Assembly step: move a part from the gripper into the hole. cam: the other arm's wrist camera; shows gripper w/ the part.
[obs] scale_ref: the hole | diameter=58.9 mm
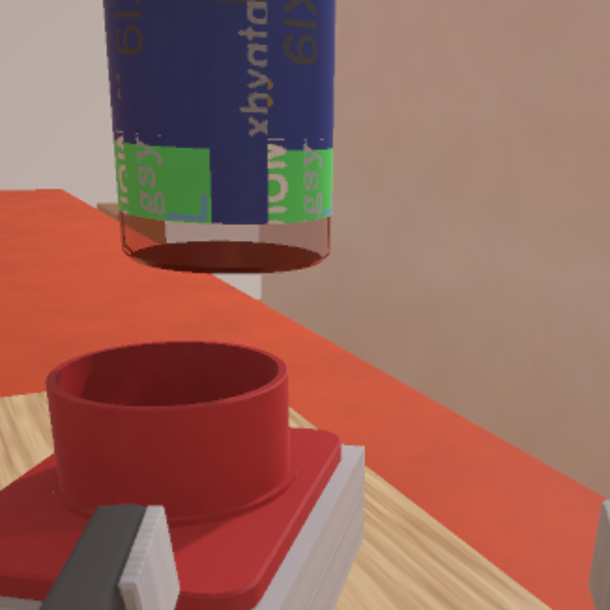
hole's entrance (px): (170, 370)
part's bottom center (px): (228, 255)
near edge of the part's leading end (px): (233, 274)
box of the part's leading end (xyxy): [130, 240, 323, 274]
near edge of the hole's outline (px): (168, 405)
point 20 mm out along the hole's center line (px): (164, 297)
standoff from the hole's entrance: 28.3 mm
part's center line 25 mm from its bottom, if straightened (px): (224, 161)
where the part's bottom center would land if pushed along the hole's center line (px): (233, 354)
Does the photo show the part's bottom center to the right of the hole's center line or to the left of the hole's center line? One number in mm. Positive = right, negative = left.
17.6
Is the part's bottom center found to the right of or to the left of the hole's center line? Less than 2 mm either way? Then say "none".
right
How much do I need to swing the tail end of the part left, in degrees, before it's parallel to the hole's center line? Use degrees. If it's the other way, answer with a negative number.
1
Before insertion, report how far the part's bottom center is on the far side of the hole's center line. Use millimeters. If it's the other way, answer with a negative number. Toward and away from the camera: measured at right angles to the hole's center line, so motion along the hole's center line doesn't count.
14.2
